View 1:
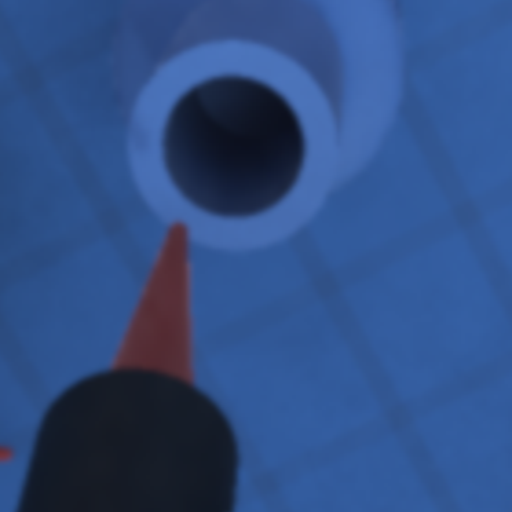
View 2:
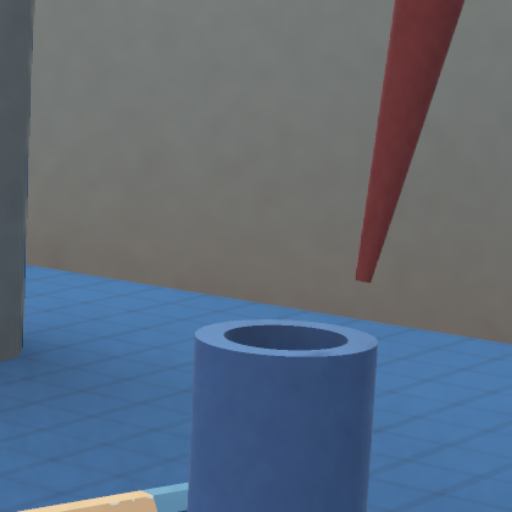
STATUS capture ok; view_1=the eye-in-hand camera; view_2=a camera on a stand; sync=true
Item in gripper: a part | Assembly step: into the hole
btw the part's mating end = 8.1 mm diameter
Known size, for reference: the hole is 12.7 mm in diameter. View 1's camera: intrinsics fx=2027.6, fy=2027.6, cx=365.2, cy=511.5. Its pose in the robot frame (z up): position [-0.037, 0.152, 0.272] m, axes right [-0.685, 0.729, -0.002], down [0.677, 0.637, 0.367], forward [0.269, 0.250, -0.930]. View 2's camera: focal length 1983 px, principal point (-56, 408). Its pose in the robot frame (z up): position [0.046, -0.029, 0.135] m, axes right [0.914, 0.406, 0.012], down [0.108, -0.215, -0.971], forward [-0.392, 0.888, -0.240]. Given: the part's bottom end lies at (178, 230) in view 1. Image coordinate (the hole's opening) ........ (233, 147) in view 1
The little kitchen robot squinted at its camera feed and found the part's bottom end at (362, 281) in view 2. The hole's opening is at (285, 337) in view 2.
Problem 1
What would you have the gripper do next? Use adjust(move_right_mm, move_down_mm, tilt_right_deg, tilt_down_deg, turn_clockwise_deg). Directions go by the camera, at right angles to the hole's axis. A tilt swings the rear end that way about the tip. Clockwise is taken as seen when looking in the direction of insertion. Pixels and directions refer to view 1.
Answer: adjust(4.5, -5.9, 0, -11, 0)
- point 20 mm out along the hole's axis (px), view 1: (217, 198)
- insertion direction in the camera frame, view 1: [0.00, -0.37, 0.93]
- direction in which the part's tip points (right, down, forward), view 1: [0.00, -0.54, 0.84]
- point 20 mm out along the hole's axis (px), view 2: (296, 141)
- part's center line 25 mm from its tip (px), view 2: (421, 33)
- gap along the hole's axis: 6.3 mm
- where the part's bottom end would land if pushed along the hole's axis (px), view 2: (358, 342)
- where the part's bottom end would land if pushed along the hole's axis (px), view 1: (184, 213)

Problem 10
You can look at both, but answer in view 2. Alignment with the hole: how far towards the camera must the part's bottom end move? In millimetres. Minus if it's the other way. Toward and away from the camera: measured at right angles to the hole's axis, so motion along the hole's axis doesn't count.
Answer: -0.9

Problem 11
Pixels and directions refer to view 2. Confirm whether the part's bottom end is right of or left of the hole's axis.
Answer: right
